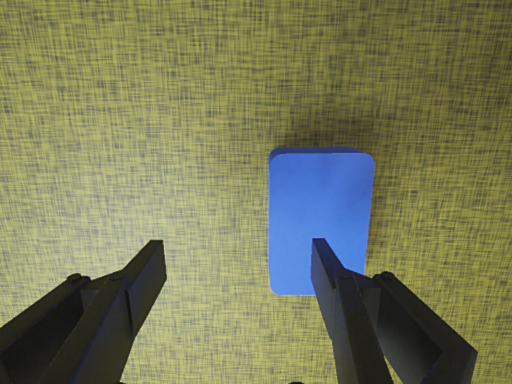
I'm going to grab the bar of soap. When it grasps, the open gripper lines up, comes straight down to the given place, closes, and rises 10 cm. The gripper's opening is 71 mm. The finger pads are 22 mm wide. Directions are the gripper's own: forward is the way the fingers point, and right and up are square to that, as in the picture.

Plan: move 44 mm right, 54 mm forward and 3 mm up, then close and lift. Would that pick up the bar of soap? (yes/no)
yes

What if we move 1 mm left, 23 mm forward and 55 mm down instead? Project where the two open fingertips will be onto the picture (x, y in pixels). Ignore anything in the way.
[183, 322] and [299, 321]

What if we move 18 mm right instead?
[202, 259] and [348, 258]
